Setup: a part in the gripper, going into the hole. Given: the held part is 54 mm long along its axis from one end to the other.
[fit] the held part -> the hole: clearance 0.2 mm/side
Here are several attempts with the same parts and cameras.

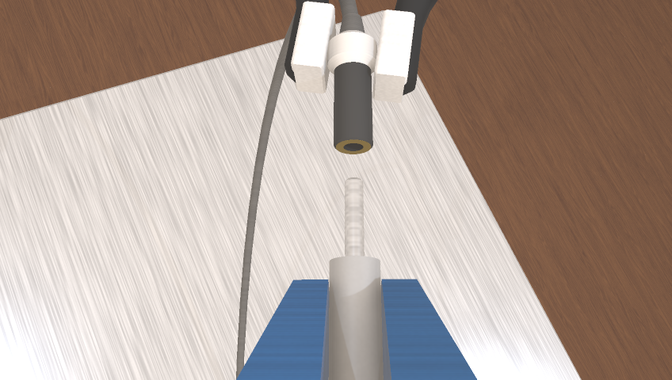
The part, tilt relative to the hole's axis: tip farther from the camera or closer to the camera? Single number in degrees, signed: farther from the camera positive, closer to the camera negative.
0.0
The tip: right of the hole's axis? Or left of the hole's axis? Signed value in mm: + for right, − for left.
0
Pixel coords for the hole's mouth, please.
(353, 147)

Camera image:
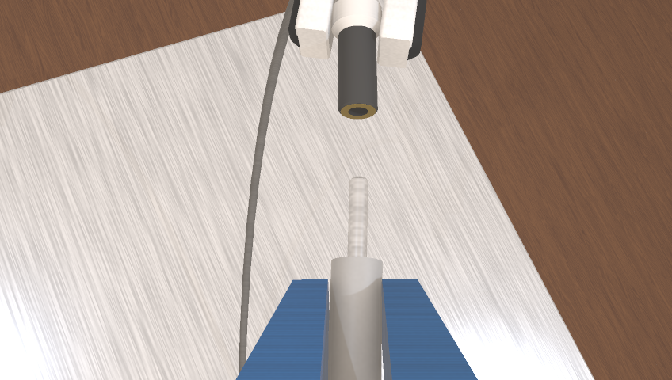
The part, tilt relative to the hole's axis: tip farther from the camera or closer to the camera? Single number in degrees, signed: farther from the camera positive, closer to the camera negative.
0.1
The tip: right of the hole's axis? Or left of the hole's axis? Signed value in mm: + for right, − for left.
0
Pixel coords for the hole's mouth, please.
(358, 111)

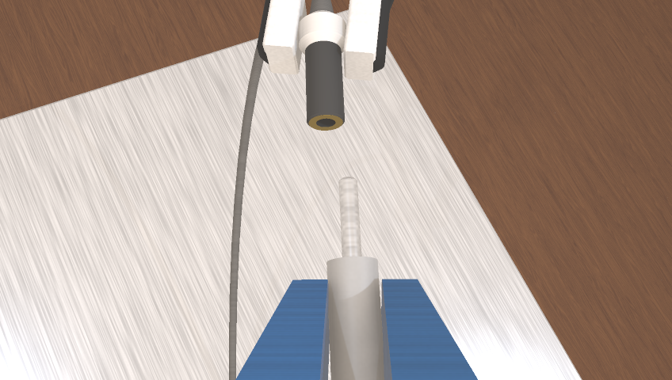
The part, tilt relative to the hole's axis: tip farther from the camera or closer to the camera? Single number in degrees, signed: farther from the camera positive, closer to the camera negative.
-1.6
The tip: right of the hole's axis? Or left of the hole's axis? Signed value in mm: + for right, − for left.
4
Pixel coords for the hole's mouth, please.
(325, 122)
